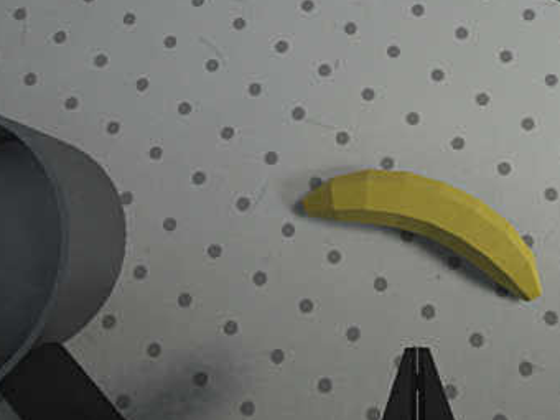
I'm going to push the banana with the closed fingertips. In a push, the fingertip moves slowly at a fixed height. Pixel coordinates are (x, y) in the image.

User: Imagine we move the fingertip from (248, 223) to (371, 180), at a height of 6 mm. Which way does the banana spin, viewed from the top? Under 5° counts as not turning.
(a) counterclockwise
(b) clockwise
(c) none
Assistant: b
